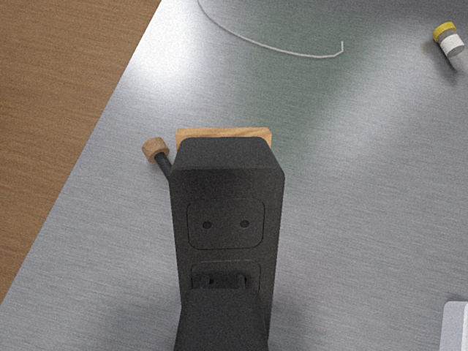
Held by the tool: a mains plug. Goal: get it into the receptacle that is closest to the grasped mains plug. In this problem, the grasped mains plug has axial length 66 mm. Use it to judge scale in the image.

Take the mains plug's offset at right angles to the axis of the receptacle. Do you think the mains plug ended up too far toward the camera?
Yes
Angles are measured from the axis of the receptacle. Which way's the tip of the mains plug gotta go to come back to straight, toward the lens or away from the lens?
Toward
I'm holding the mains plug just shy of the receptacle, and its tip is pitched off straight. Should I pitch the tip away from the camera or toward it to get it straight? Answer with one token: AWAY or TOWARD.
TOWARD
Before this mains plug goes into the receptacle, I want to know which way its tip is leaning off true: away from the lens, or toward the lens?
Away from the lens
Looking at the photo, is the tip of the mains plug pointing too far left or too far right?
It's pointing too far right.
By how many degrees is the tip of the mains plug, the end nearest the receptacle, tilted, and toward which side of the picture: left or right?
3° to the right
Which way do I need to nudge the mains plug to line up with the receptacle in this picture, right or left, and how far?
Right, 2 mm
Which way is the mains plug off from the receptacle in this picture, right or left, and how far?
Left, 2 mm
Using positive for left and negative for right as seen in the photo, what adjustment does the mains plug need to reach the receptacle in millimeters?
-2 mm
